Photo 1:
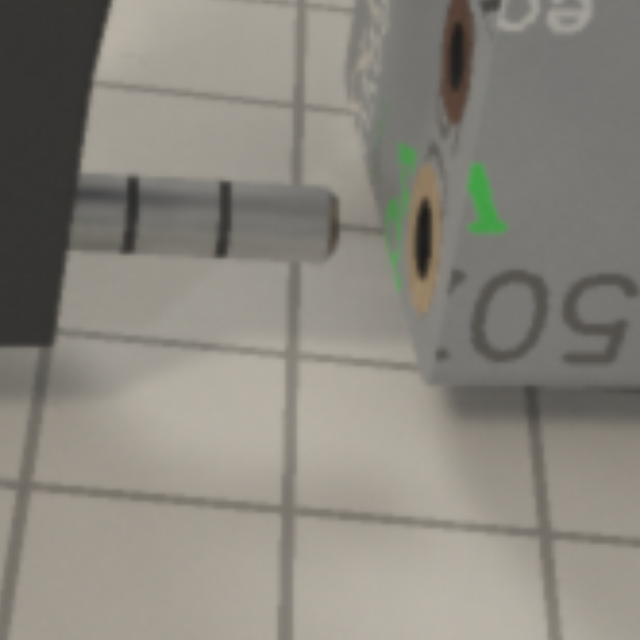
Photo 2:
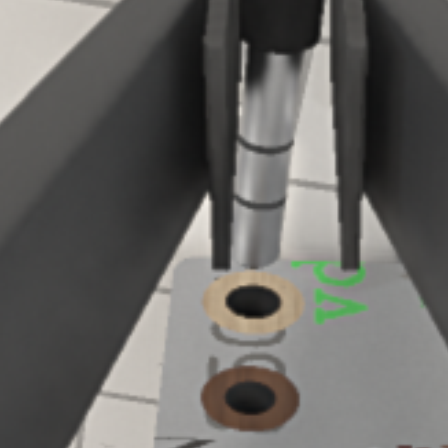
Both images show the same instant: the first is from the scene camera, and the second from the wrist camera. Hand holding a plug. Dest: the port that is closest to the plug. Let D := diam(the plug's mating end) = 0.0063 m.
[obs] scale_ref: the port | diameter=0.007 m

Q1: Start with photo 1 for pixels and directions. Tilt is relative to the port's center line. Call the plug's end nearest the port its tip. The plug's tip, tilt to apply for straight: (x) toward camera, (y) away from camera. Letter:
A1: y
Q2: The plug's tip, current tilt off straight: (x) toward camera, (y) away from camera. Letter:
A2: x
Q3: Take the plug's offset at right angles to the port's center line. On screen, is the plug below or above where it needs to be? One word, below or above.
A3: above
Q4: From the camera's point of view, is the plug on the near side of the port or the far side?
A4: The near side.
